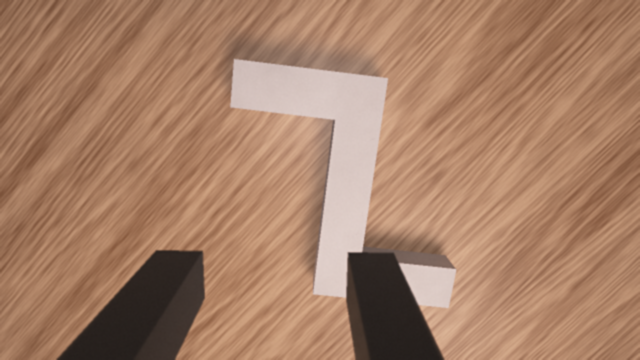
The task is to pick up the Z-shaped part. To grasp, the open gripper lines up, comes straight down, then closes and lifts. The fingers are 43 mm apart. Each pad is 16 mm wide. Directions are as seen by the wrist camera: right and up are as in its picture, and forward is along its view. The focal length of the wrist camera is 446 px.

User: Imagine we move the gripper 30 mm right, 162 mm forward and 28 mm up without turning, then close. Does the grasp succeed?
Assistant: Yes

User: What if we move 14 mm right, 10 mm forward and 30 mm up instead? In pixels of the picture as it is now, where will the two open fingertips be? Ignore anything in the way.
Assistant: (255, 174) and (387, 176)

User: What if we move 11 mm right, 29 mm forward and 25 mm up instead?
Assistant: (256, 190) and (372, 192)

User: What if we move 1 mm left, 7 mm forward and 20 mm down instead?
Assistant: (207, 332) and (343, 333)
